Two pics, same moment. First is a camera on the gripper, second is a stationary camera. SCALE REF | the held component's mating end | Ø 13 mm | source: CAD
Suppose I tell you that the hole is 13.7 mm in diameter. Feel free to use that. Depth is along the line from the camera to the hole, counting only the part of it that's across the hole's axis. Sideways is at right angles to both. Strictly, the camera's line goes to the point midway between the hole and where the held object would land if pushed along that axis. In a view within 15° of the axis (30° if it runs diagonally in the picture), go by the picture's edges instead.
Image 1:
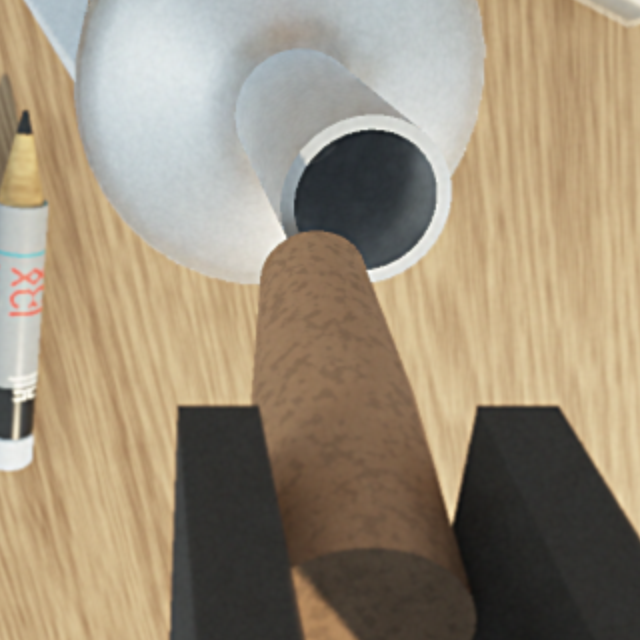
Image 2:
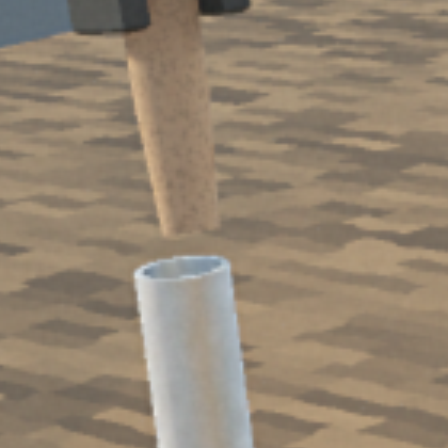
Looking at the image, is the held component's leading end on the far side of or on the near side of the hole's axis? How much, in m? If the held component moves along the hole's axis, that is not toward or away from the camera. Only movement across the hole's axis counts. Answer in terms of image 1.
0.002 m to the far side
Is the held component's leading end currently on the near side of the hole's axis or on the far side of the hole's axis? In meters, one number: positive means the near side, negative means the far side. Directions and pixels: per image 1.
-0.002
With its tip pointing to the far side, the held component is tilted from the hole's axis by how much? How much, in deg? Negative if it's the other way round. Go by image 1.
-7
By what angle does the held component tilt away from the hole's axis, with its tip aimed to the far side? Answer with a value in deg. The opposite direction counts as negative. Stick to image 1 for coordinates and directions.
-7
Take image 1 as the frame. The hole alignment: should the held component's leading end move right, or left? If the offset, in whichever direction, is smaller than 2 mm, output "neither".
Right
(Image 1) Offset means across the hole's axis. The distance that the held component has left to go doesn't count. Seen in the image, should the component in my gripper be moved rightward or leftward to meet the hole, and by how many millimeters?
Rightward, 8 mm
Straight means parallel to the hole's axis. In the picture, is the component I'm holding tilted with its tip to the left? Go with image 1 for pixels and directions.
No
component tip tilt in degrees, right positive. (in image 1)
9
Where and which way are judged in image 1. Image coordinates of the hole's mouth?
(365, 202)
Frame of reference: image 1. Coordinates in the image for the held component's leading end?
(312, 278)
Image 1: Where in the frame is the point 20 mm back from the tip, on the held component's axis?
(330, 400)
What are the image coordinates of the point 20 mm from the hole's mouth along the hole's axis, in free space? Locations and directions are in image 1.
(415, 266)
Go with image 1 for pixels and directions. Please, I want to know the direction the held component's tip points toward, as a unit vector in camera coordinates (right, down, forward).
[0.07, -0.61, 0.79]
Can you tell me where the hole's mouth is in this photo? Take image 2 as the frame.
(182, 268)
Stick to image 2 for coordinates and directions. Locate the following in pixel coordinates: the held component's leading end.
(191, 232)
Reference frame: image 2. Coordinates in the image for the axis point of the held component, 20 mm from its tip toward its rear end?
(174, 117)
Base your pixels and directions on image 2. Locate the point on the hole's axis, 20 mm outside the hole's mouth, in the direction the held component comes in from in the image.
(166, 154)
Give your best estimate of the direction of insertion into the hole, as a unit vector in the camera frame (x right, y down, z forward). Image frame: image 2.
[0.08, 0.95, 0.30]
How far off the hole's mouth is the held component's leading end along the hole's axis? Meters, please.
0.004 m
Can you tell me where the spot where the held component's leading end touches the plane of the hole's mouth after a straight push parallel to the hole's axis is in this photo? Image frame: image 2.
(194, 256)
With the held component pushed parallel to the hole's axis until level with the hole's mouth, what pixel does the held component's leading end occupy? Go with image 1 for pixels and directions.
(305, 264)
